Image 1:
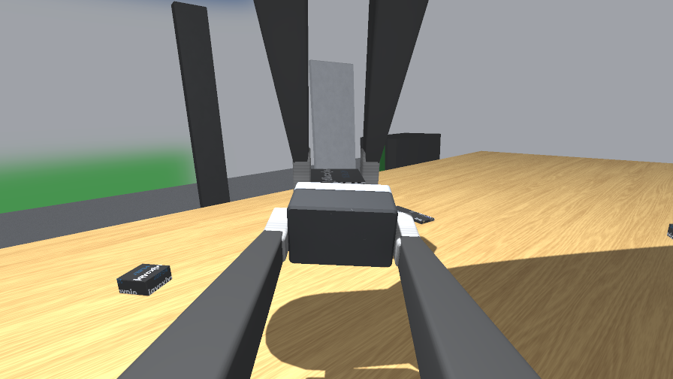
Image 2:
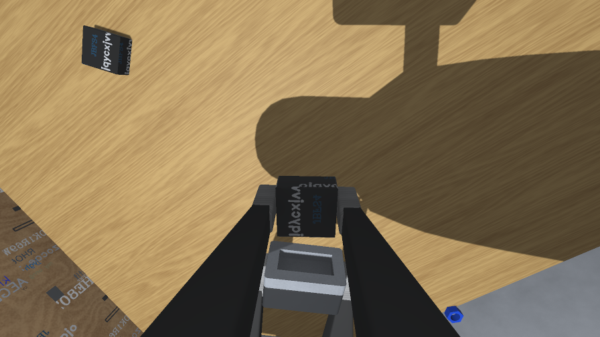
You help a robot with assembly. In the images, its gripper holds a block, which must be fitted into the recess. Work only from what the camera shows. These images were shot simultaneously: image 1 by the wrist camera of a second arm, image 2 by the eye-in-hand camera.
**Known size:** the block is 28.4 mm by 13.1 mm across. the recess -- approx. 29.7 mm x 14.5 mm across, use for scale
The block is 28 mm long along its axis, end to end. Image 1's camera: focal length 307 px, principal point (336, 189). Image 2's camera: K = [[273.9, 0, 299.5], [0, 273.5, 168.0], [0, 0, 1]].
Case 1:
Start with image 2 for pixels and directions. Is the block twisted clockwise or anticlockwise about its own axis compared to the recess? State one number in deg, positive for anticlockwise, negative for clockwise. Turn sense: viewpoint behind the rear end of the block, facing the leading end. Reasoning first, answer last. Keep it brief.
Across its leading end, its midline runs from (279, 229) to (332, 230)
Matched to the recess, that would run from (279, 229) to (332, 230)
So it's rolled about 0°
Answer: 0
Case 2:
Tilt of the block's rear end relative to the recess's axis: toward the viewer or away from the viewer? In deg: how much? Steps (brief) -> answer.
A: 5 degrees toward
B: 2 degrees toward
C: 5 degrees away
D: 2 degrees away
If it were straight, the block would be seen about 50° from end-on
It's seen about 55° from end-on
Its rear end leans 55 - 50 = 5° away from the viewer, so its leading end points toward the viewer
Answer: C
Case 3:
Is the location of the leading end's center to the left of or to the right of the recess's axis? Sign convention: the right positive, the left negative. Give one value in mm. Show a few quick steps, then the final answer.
Leading end at (306, 230), recess at (305, 261)
Gap along the axis ≈ 20.5 mm
Pushed straight in, it lands at (301, 258)
Its miss has a component of 4.7 px to the left
Scale that way ≈ 1.84 px/mm
Offset = 4.7 / 1.84 = 2.6 mm
Answer: -2.6
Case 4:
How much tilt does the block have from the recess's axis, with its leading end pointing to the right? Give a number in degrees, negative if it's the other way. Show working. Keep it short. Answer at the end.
Leading end at (306, 230)
20 mm back along its center line: (306, 195)
If it were straight, that would be at (311, 197)
The difference has a component of 5.1 px to the left
At about 2.08 px/mm, that's 5.1 / 2.08 = 2.5 mm
Its rear end leans asin(2.5 / 20) = 7° that way, so its leading end points to the right
Answer: 7
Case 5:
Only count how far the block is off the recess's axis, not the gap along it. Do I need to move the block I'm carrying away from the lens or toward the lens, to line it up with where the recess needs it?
I need to move it toward the lens.
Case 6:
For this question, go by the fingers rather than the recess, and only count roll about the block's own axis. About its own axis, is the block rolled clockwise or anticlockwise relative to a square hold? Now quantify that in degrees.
0 degrees
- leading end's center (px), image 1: (338, 194)
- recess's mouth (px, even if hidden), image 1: (342, 210)
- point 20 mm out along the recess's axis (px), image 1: (342, 191)
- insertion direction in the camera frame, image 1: [-0.03, 0.41, -0.91]
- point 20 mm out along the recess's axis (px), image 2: (310, 233)
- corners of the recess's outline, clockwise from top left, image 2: (280, 249), (332, 254), (334, 275), (277, 269)
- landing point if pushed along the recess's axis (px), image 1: (336, 213)
